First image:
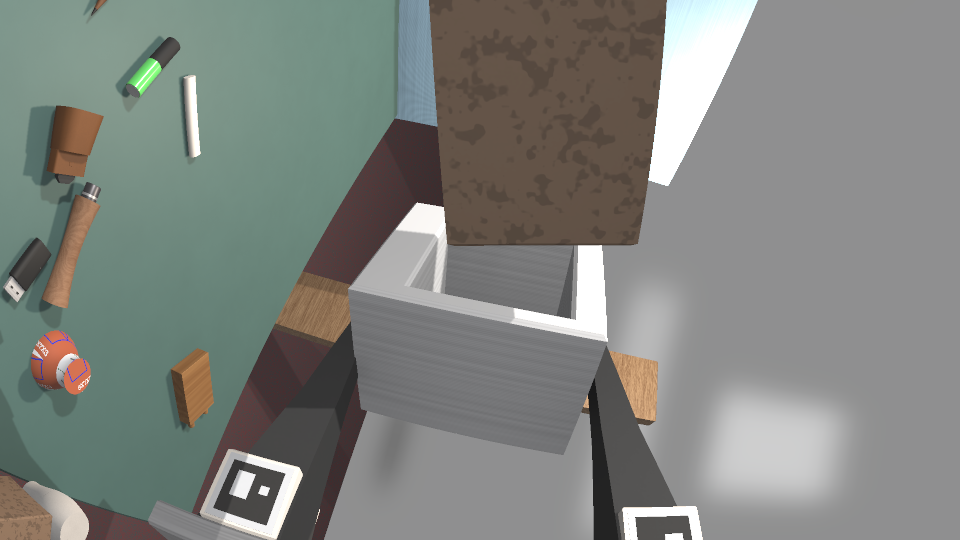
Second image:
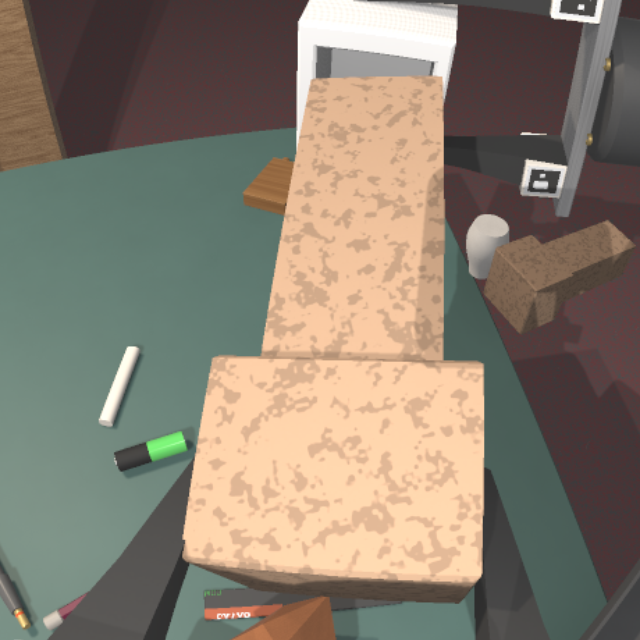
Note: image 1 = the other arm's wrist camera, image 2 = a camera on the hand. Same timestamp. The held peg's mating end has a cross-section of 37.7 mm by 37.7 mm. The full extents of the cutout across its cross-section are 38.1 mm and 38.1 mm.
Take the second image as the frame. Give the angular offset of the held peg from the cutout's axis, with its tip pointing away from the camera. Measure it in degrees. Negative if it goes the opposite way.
-7
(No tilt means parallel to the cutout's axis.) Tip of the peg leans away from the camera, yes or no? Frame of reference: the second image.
No
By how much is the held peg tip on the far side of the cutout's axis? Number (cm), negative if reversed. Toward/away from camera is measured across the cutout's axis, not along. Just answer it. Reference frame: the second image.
-0.71
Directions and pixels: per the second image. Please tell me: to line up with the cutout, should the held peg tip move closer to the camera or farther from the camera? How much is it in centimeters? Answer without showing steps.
Farther, 0.71 cm
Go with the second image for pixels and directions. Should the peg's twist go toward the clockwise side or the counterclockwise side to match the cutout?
clockwise
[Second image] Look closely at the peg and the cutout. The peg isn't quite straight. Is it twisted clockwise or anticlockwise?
anticlockwise
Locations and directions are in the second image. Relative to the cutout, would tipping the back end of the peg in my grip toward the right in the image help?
No
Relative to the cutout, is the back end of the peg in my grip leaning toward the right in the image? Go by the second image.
Yes
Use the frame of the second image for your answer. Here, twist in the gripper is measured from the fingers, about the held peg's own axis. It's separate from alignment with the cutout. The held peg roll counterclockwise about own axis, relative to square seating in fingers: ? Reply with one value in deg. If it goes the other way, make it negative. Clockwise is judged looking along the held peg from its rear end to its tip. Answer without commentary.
+9
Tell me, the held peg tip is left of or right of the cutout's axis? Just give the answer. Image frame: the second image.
Right
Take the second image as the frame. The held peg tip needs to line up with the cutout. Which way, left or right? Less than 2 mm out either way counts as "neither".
Left
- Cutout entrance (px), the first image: (502, 258)
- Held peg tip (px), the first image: (537, 204)
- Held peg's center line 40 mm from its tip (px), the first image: (540, 27)
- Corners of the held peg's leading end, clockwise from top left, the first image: (466, 174), (598, 174), (629, 245), (454, 245)
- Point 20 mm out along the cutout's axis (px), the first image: (512, 188)
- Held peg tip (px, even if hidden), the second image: (381, 121)
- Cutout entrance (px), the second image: (370, 102)
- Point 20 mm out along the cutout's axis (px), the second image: (361, 136)
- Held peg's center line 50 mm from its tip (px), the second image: (370, 250)
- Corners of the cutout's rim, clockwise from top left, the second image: (316, 48), (434, 64), (418, 154), (313, 138)
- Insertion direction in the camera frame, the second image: [0.13, -0.84, 0.53]
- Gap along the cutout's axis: 1.94 cm
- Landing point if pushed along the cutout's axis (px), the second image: (387, 88)
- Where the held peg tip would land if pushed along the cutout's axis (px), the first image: (525, 274)
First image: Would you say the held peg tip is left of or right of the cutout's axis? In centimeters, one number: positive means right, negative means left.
+0.64
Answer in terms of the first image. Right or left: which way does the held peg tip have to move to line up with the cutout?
Left
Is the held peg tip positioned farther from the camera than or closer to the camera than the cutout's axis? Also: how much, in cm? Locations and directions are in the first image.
Closer, 0.57 cm
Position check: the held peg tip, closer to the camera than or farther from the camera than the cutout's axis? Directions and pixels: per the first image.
Closer
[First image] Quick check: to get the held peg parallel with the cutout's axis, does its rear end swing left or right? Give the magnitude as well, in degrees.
Right, 7 deg
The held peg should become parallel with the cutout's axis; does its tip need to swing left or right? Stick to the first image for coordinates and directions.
Left
